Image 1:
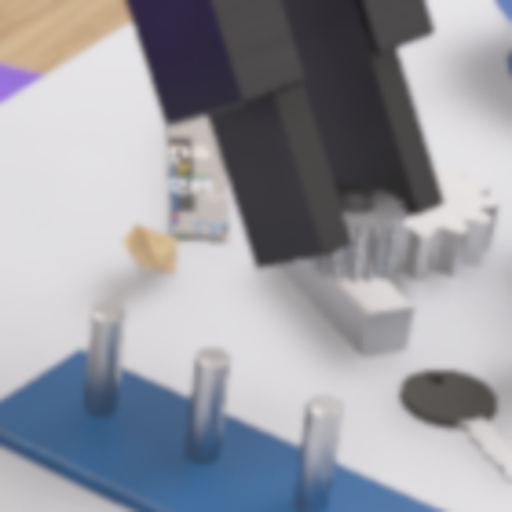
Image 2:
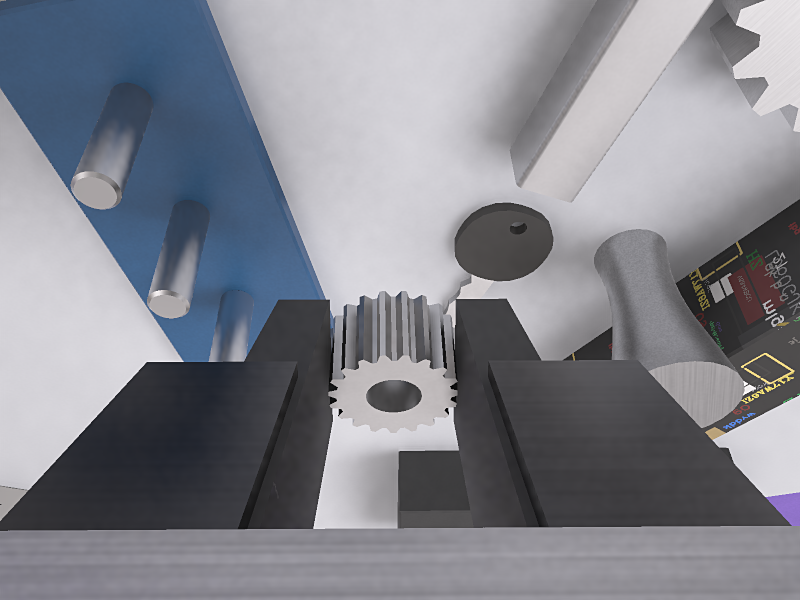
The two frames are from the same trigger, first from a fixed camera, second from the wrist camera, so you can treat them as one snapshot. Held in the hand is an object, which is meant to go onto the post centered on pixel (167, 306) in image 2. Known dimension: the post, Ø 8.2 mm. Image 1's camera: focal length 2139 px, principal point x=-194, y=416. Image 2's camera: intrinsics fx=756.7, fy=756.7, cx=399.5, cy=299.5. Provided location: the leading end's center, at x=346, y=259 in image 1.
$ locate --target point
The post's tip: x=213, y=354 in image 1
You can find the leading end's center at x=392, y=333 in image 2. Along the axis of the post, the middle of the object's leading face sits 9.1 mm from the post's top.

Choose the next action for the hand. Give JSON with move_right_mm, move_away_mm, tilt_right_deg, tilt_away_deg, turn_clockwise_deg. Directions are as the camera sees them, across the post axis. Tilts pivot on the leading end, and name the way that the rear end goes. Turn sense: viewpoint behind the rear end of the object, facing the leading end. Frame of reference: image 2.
{"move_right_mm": -42.7, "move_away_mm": 10.5, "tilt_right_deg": 0, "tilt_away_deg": 0, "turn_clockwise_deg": 0}
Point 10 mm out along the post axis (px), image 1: x=218, y=316
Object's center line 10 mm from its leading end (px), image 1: x=351, y=221
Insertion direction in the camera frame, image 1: [0.00, 0.83, 0.56]
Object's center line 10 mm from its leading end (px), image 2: x=393, y=376
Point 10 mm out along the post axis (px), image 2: x=157, y=346
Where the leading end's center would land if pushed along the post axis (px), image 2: x=392, y=297
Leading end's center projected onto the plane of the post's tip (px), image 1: x=340, y=292
